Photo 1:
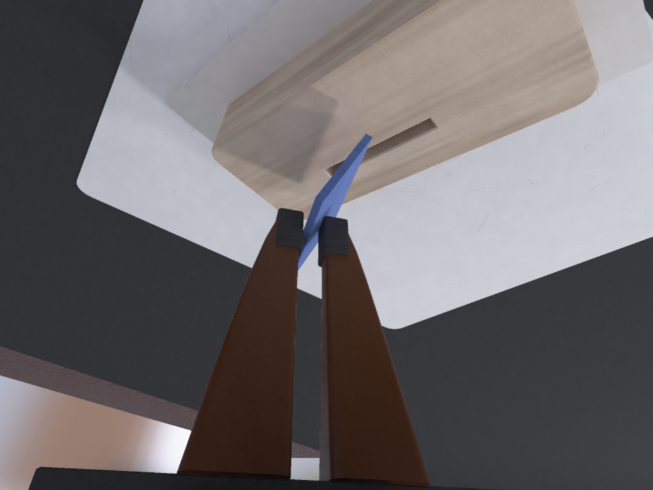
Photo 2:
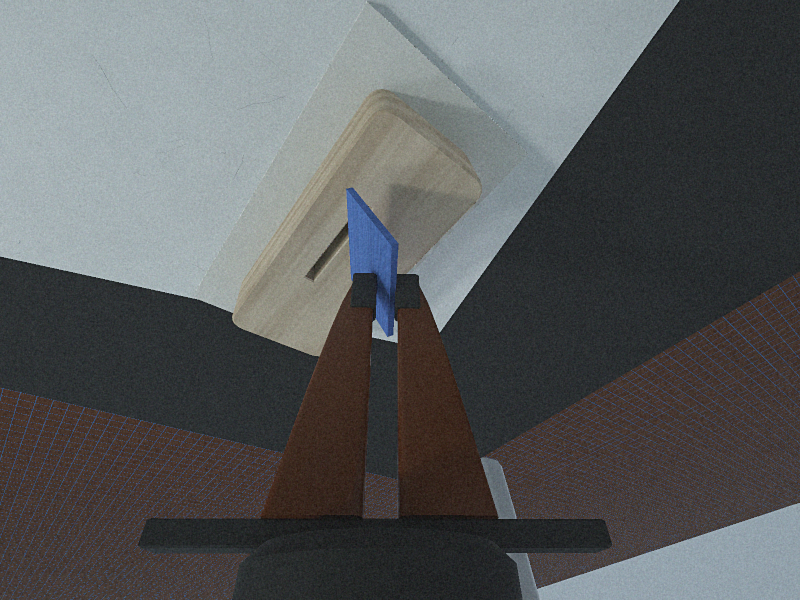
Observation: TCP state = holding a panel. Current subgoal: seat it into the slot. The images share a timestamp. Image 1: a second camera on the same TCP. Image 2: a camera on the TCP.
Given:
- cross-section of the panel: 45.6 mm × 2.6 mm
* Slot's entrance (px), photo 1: (376, 150)
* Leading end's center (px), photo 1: (349, 179)
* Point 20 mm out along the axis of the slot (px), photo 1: (373, 190)
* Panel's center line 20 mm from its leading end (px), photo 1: (326, 211)
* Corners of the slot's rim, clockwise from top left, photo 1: (324, 170), (429, 118), (436, 127), (331, 177)
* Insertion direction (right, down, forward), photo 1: [0.11, -0.82, 0.56]
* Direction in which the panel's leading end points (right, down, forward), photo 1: [0.45, -0.65, 0.61]
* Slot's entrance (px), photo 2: (336, 245)
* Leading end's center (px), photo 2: (351, 237)
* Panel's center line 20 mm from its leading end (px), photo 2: (371, 266)
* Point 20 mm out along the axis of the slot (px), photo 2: (336, 273)
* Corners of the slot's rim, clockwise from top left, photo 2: (363, 203), (372, 208), (313, 281), (305, 277)
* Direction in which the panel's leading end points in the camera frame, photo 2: [-0.46, -0.65, 0.60]
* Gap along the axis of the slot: 8.9 mm
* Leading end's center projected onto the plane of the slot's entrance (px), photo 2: (351, 225)
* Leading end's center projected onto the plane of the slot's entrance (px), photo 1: (351, 163)

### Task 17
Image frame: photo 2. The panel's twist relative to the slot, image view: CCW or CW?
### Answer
CCW

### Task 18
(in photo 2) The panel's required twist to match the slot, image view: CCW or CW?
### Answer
CW

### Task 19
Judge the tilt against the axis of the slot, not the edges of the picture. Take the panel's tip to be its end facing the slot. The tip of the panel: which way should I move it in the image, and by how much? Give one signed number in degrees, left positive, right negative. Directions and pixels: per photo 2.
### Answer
-22°

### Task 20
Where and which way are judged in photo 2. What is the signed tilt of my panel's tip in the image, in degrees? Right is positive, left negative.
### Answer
-22°

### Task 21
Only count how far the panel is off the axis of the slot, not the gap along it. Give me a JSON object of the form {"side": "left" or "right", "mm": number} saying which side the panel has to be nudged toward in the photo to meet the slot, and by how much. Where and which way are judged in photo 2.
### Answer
{"side": "left", "mm": 6.4}

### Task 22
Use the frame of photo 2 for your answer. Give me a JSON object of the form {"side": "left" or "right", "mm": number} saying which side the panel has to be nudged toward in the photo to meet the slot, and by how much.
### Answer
{"side": "left", "mm": 6.4}

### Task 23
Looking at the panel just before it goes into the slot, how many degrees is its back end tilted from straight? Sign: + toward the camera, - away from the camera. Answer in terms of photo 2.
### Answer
-2°

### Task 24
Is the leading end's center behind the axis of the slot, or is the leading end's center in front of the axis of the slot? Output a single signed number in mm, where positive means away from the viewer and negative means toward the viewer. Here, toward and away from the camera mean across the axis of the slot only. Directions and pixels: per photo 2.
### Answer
-10.2

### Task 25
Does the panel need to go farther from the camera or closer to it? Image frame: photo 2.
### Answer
Farther from the camera, by 10.2 mm.
